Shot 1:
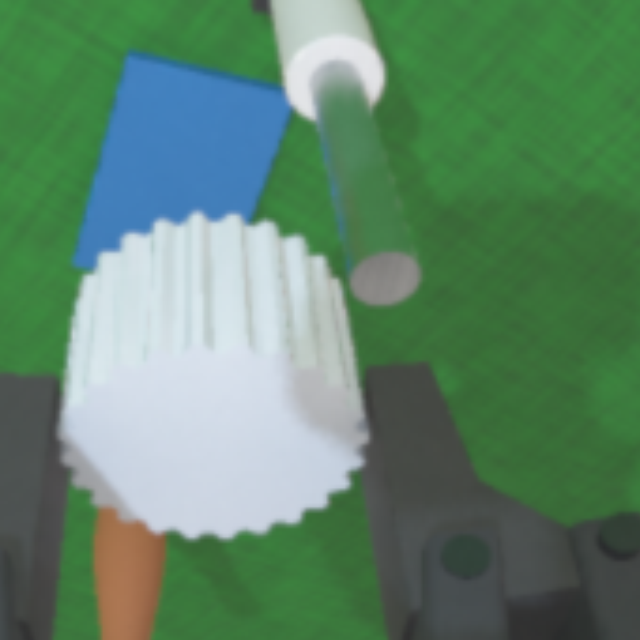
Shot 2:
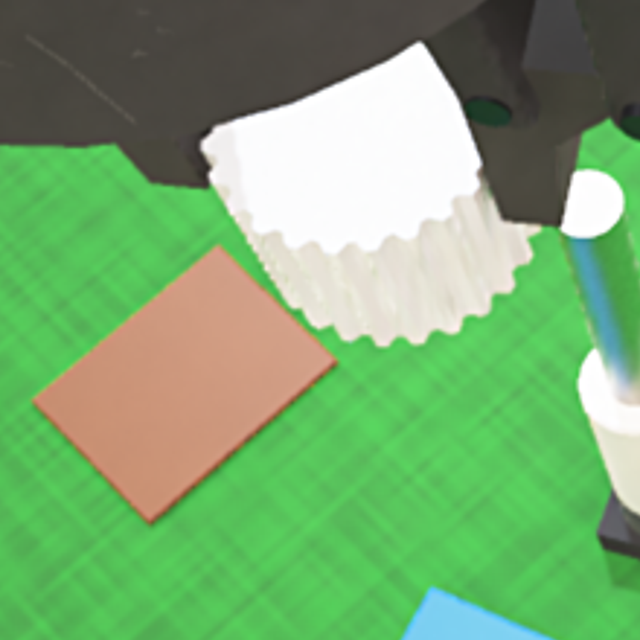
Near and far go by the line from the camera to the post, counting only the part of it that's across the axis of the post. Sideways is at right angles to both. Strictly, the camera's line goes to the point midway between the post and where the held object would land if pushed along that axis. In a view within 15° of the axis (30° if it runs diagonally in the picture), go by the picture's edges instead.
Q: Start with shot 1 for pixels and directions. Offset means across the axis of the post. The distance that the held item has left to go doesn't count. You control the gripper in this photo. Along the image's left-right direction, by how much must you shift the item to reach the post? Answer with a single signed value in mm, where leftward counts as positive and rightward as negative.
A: -22.1 mm
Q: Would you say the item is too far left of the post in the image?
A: Yes
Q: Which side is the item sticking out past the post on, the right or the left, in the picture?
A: left
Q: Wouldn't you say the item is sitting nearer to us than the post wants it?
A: No
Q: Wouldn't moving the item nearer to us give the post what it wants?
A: Yes
